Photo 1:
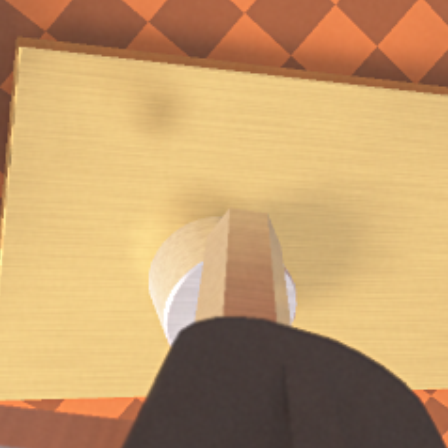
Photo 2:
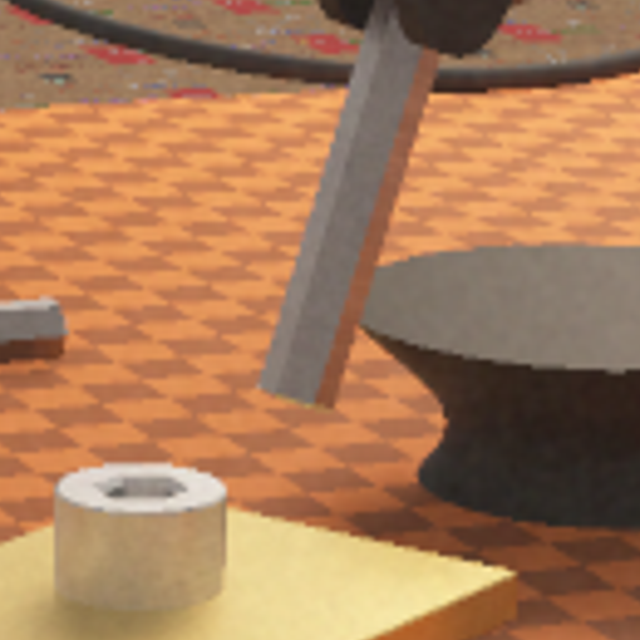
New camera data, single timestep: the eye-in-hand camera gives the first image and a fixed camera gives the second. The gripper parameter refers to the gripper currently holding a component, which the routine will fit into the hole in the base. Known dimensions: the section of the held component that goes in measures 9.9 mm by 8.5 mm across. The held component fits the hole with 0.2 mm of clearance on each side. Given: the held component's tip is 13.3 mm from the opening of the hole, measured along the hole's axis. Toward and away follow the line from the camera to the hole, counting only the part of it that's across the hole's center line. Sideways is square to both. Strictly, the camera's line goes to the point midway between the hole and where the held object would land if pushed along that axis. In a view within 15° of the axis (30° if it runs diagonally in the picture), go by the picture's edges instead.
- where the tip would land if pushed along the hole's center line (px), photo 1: (218, 199)
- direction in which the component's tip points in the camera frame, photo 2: [-0.29, 0.96, 0.04]
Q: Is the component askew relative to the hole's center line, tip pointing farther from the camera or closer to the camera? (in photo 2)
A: closer
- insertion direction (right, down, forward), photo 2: [-0.03, 0.97, 0.25]
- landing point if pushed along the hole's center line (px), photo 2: (291, 504)
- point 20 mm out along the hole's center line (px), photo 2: (143, 333)
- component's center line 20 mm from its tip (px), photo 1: (243, 295)
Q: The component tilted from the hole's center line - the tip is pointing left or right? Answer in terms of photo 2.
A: left
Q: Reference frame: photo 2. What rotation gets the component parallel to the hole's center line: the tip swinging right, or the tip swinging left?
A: right
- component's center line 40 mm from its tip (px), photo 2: (388, 93)
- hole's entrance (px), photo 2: (140, 487)
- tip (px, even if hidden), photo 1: (244, 240)
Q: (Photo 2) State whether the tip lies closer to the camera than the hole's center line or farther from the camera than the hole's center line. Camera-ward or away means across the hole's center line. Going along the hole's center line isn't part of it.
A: closer
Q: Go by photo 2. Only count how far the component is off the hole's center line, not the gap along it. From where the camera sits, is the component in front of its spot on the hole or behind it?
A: in front
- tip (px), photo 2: (293, 401)
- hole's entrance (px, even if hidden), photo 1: (232, 313)
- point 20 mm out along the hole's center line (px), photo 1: (273, 389)
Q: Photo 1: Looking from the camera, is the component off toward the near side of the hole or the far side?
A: Near side
